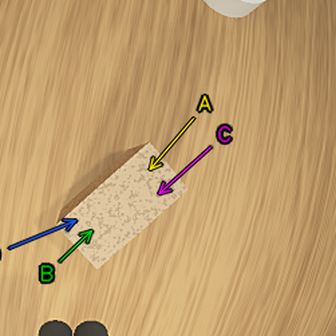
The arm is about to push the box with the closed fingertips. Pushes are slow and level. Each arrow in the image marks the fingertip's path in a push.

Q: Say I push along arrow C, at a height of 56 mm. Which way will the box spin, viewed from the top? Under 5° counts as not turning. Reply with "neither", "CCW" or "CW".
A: CW
